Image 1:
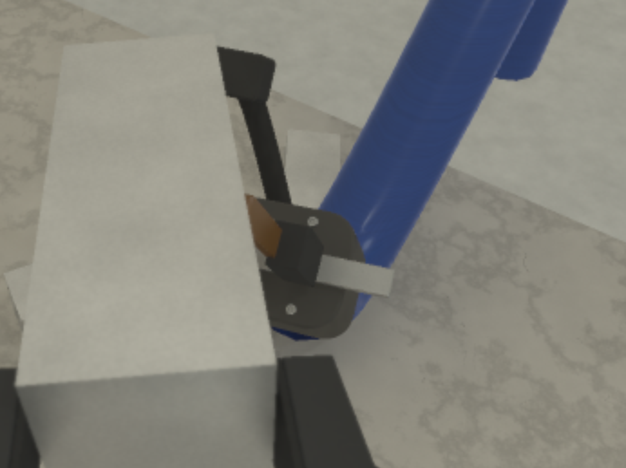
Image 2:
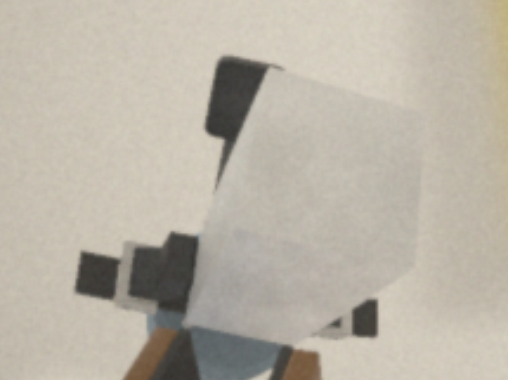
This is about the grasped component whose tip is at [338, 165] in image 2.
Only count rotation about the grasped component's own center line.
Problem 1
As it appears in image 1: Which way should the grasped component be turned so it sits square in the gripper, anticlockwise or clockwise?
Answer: clockwise
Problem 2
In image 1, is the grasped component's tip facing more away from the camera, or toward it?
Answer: away
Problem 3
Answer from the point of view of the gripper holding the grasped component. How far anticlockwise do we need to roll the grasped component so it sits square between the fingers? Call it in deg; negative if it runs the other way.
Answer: -4
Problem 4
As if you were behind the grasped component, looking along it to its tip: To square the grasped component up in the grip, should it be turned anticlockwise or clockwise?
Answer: clockwise
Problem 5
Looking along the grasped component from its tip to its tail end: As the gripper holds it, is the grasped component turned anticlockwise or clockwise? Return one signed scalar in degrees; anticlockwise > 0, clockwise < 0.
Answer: -4
